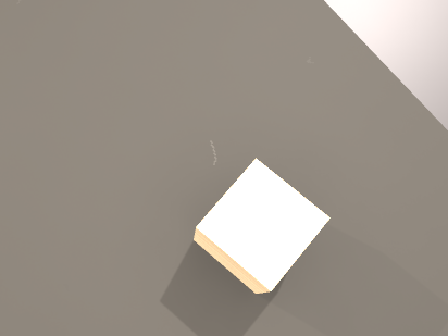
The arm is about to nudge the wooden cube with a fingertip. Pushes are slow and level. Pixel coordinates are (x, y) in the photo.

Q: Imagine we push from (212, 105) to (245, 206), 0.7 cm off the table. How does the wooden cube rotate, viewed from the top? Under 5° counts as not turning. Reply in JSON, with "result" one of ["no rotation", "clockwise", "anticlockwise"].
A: {"result": "clockwise"}
